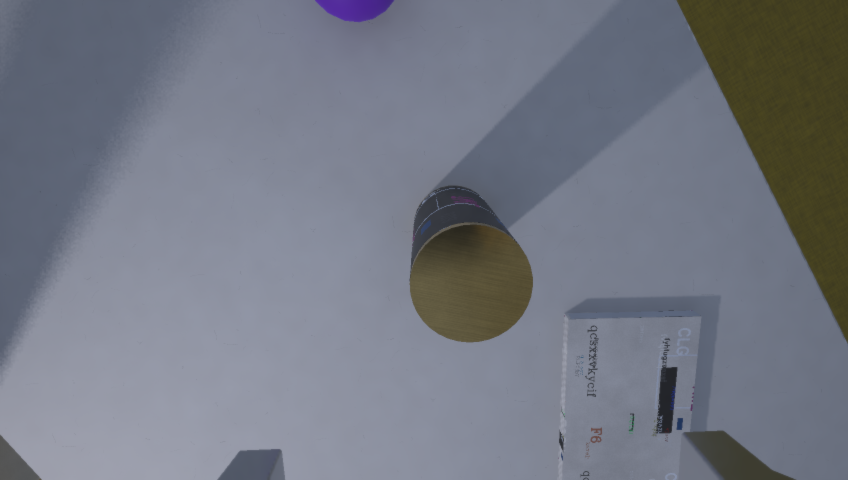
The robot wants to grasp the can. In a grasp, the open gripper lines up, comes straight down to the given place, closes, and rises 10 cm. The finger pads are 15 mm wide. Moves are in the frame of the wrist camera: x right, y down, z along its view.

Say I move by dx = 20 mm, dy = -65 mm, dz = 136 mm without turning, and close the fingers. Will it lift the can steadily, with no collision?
No

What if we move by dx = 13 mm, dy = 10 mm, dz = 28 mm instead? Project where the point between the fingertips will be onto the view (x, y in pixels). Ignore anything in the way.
(519, 462)

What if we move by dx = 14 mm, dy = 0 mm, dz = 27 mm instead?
(522, 427)

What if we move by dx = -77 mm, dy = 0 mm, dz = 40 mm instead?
(207, 411)

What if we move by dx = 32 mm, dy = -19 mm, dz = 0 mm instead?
(627, 383)
